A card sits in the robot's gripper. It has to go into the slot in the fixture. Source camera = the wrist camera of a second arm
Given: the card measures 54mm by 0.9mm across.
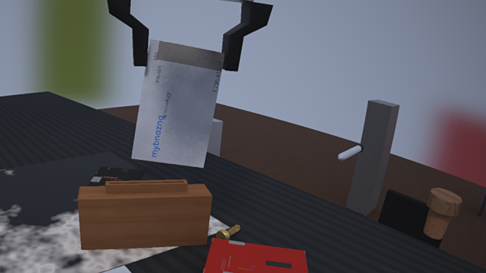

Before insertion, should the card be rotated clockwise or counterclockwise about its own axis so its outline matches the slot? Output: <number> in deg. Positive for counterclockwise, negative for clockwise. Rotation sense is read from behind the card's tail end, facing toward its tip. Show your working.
Across its tip, its midline runs from (133, 158) to (201, 167)
Matched to the slot, that would run from (133, 159) to (201, 167)
So it's rolled about 2° clockwise
=> +2

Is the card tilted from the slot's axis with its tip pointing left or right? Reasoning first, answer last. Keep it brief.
Tip at (167, 163)
50 mm back along its center line: (179, 95)
If it were straight, that would be at (171, 95)
The difference has a component of 8.4 px right
At about 1.43 px/mm, that's 8.4 / 1.43 = 5.9 mm
Its tail end leans asin(5.9 / 50) = 7° that way, so its tip points left
=> Left

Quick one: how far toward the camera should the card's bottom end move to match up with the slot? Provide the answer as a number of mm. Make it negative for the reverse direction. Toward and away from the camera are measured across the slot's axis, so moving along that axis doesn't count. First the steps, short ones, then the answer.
Tip at (167, 163), slot at (146, 182)
Gap along the axis ≈ 14.4 mm
Pushed straight in, it lands at (166, 181)
Its miss has a component of 1.8 px away from the camera
Scale that way ≈ 0.53 px/mm
Offset = 1.8 / 0.53 = 3.4 mm
=> +3.4

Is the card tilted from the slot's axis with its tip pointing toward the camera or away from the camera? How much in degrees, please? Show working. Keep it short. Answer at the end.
If it were straight, the card would be seen about 70° from end-on
It's seen about 77° from end-on
Its tail end leans 77 - 70 = 7° away from the camera, so its tip points toward the camera
=> 7° toward

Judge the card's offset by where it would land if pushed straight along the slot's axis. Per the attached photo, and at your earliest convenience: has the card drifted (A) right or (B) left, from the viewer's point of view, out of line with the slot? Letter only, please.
A

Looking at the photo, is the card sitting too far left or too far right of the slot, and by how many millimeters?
Too far right, 14.9 mm

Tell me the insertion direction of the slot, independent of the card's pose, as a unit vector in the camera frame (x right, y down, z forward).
[-0.05, 0.94, 0.35]

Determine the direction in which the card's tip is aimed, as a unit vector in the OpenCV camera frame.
[-0.17, 0.96, 0.24]

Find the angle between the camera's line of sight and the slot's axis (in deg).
67

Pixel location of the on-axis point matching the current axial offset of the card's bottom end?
(147, 164)

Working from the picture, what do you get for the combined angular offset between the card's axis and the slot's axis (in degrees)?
9
